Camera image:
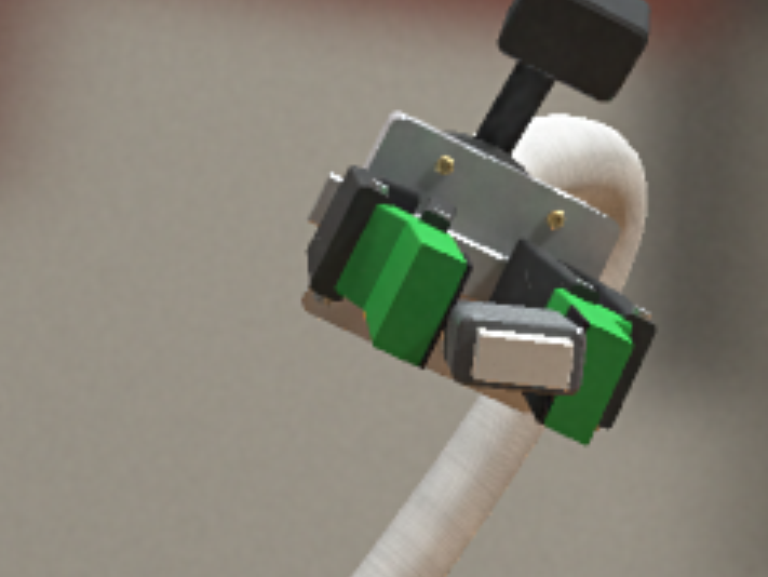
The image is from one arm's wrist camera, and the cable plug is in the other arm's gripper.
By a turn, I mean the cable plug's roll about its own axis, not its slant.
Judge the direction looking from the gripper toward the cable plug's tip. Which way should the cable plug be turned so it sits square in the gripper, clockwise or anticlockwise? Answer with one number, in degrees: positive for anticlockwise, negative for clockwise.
+18
